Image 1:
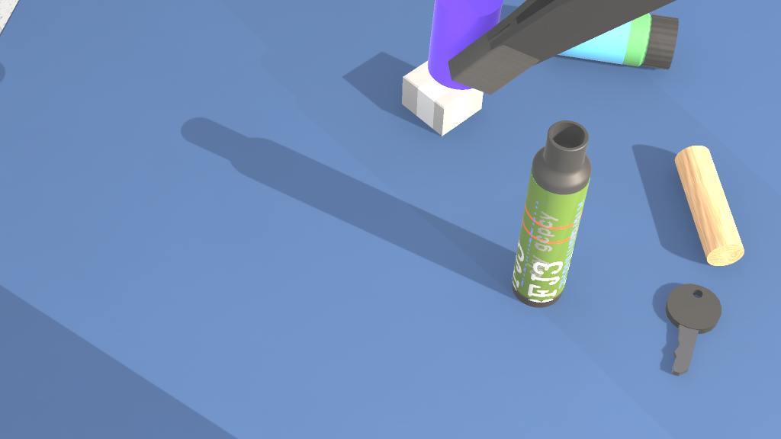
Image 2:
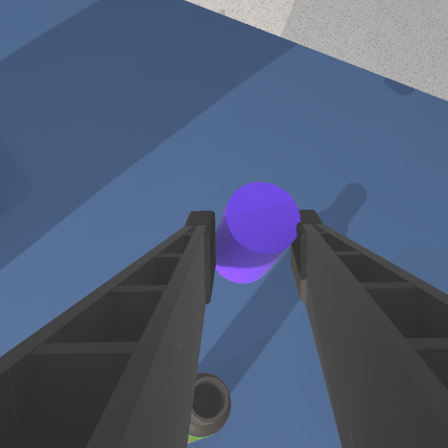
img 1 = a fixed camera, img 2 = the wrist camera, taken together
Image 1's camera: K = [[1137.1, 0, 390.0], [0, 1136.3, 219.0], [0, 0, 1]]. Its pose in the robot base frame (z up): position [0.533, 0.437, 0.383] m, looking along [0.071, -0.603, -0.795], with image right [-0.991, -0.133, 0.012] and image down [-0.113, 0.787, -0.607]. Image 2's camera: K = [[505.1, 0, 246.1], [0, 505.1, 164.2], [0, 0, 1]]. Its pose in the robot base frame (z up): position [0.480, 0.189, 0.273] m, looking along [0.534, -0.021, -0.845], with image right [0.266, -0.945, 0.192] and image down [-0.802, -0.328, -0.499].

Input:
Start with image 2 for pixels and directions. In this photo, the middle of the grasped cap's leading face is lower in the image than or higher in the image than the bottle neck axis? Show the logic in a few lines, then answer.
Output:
Leading end at (241, 252), bottle neck at (208, 398)
Gap along the axis ≈ 32.5 mm
Pushed straight on, it lands at (225, 283)
Its miss has a component of 116.0 px toward the top of the picture
Scale that way ≈ 2.97 px/mm
Offset = 116.0 / 2.97 = 39.1 mm
Final answer: higher
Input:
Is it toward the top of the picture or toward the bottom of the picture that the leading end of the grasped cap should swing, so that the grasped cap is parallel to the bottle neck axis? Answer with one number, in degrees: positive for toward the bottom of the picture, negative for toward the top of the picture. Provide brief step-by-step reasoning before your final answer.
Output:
Leading end at (241, 252)
30 mm back along its center line: (263, 217)
If it were straight, that would be at (262, 212)
The difference has a component of 4.8 px toward the bottom of the picture
At about 3.45 px/mm, that's 4.8 / 3.45 = 1.4 mm
Its tail end leans asin(1.4 / 30) = 3° that way, so its leading end points toward the top of the picture
Final answer: +3
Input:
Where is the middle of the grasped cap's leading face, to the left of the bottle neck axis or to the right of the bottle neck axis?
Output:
right
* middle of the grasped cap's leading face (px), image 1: (459, 67)
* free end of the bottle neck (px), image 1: (568, 135)
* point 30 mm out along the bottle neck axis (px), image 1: (581, 72)
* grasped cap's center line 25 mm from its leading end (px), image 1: (467, 8)
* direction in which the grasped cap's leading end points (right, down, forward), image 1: [-0.06, 0.62, 0.78]
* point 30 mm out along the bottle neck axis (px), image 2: (222, 387)
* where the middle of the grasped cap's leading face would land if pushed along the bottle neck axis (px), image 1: (453, 135)
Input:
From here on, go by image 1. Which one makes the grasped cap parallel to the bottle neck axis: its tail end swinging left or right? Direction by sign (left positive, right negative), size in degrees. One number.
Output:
+2
